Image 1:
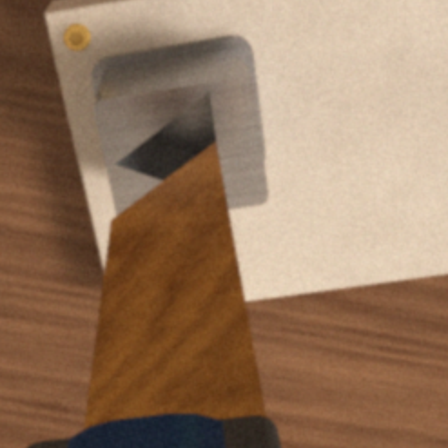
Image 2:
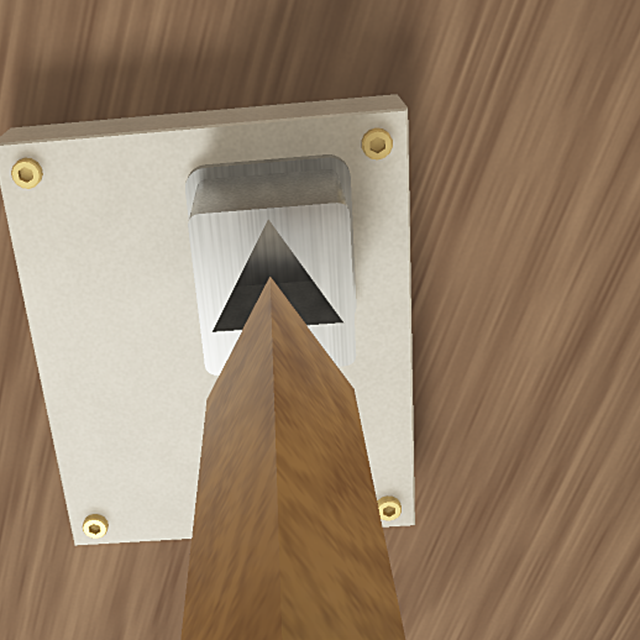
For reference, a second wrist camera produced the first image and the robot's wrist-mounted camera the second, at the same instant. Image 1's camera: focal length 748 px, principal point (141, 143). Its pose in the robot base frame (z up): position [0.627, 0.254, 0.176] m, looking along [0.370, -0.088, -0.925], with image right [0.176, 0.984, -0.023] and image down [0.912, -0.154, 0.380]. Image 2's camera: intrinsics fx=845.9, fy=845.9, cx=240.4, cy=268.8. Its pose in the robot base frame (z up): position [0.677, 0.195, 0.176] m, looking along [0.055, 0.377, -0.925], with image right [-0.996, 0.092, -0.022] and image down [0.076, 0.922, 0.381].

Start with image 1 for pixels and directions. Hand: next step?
It's lined up and straight, so push it straight in.
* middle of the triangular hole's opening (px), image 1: (183, 154)
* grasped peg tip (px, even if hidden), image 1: (186, 205)
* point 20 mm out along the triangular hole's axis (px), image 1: (186, 205)
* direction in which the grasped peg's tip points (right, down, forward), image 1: [0.02, -0.38, 0.93]
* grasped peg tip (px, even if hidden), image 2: (276, 352)
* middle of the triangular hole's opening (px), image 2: (274, 292)
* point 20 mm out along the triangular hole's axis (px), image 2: (276, 352)
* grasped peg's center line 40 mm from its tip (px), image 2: (285, 556)
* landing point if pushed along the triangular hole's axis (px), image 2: (274, 292)
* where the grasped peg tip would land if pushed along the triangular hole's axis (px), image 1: (183, 153)
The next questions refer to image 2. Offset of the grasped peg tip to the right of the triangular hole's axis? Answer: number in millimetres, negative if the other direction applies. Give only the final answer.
0.0
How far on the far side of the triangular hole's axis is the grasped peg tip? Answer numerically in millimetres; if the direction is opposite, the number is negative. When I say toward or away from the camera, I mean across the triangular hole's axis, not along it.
0.0
